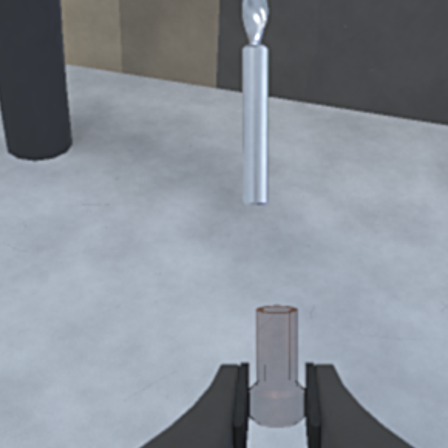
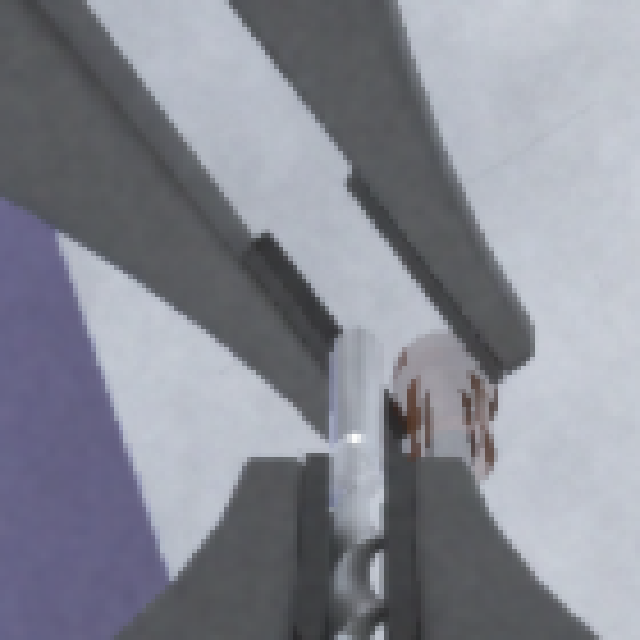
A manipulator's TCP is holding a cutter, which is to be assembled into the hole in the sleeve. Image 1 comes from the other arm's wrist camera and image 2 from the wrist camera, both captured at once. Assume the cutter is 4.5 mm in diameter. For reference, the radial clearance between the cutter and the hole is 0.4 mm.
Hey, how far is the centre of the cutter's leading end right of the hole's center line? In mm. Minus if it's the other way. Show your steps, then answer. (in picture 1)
Leading end at [255, 204], hole at [277, 309]
Gap along the axis ≈ 23.3 mm
Pushed straight in, it lands at [256, 332]
Its miss has a component of 20.9 px left
Scale that way ≈ 5.09 px/mm
Offset = 20.9 / 5.09 = 4.1 mm
Answer: -4.1

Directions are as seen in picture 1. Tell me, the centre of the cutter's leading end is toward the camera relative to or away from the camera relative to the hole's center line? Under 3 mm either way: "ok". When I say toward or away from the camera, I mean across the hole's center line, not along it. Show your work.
Picture 1: leading end at [255, 204], hole at [277, 309]
Picture 2: leading end at [357, 349], hole at [452, 455]
Let g be the gap along the axis, d the offset away from picture 1's camera, and s the offset to the right in picture 1
s ≈ -4.1 mm
In picture 1 it looks 18.6 mm out along the axis: 0.98 g + 0.19 d = 18.6
In picture 2 it looks -10.5 mm out along the axis: 0.37 g + 0.8 d + 0.48 s = -10.5
Solving: g = 23.1 mm, d = -21.4 mm
Answer: Toward
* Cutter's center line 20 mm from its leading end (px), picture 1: [255, 90]
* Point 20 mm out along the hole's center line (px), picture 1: [277, 214]
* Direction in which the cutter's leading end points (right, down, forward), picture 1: [0.00, 0.99, 0.10]
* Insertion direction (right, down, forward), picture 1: [0.00, 0.99, 0.10]
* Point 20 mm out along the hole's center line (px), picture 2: [461, 534]
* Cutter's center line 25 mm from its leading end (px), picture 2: [356, 451]
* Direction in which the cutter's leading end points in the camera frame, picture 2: [0.00, -0.24, 0.97]
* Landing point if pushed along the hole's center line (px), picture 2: [357, 275]
